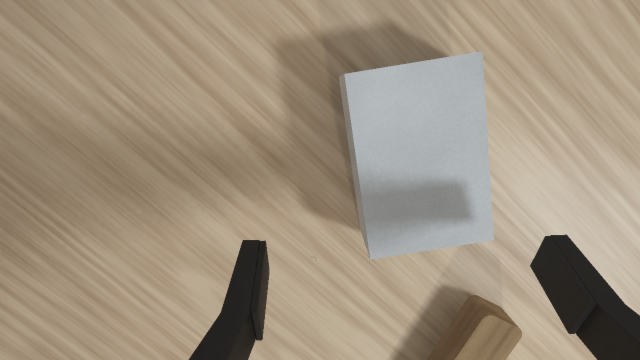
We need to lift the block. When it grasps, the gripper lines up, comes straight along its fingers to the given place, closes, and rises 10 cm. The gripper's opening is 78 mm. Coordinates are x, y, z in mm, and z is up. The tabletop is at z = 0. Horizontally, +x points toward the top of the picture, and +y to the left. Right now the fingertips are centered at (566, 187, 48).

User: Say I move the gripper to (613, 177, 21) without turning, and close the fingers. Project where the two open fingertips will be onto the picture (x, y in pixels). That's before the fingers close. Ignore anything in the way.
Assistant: (305, 86) and (540, 84)

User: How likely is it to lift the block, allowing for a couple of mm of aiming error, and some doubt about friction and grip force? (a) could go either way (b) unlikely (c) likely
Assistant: c

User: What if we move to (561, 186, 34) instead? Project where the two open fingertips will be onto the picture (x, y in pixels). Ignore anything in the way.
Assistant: (278, 252) and (516, 248)

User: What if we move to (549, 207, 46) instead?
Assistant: (204, 306) and (461, 301)

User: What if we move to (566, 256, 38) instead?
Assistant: (49, 244) and (302, 240)

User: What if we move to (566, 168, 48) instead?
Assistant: (334, 254) and (601, 250)
